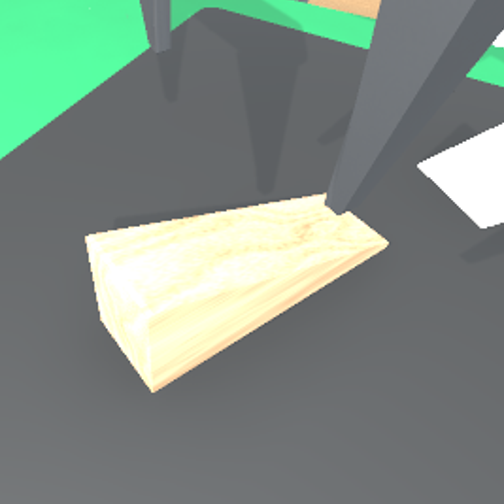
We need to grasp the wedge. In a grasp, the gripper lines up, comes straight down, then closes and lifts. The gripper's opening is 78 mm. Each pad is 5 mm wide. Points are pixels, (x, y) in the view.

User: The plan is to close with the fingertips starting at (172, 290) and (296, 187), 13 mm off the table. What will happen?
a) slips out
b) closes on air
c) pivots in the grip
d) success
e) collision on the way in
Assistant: e
